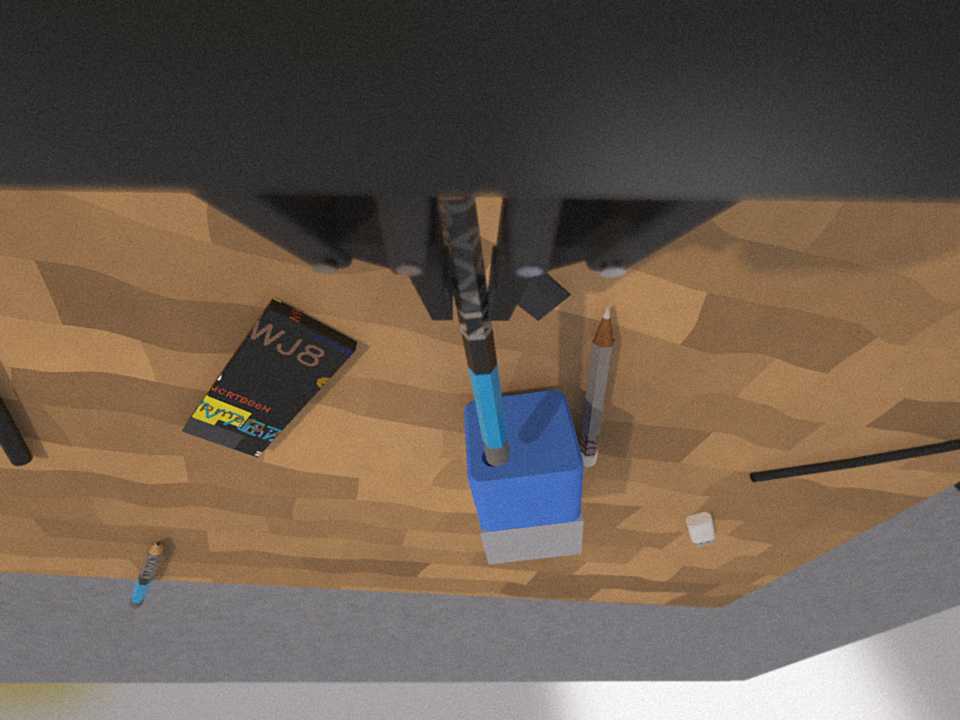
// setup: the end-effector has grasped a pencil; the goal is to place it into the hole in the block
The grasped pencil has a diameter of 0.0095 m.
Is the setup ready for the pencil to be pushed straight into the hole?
No. Shift the pencil 0.0020 m to the left and 0.0093 m further from the camera. Then guide it straight in.
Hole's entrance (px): [493, 456]
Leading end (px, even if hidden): [498, 457]
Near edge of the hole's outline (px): [494, 466]
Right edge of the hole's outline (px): [504, 454]
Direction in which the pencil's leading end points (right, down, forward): [0.12, 0.71, 0.70]
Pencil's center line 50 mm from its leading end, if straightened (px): [483, 369]
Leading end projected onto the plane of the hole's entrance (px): [501, 474]
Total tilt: 0 degrees
